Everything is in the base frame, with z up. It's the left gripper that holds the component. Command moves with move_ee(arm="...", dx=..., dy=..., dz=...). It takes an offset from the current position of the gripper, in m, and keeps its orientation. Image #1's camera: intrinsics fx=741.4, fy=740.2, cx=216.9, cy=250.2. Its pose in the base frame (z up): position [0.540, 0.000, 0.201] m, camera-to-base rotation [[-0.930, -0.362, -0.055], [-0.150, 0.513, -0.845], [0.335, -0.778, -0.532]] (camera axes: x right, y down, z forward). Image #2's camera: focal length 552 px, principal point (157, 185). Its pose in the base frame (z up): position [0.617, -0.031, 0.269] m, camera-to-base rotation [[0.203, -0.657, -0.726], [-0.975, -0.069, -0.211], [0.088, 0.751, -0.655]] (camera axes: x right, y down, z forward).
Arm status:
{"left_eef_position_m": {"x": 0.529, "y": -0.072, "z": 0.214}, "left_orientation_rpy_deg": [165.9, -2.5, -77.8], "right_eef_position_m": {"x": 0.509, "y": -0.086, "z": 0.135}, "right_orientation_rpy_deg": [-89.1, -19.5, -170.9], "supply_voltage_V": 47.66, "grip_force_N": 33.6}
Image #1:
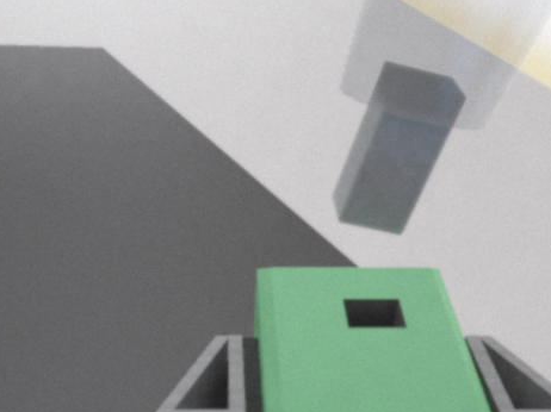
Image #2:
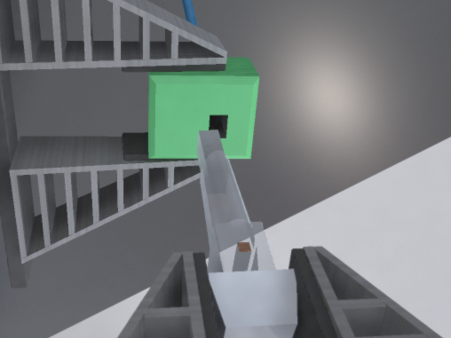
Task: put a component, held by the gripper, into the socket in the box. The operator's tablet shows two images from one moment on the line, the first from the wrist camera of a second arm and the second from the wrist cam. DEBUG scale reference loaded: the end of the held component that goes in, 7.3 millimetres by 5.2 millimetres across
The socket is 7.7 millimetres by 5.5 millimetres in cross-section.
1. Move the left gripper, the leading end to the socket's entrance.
move_ee(arm="left", dx=-0.010, dy=-0.009, dz=-0.017)
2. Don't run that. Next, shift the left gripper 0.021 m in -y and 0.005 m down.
move_ee(arm="left", dx=0.000, dy=-0.021, dz=-0.005)
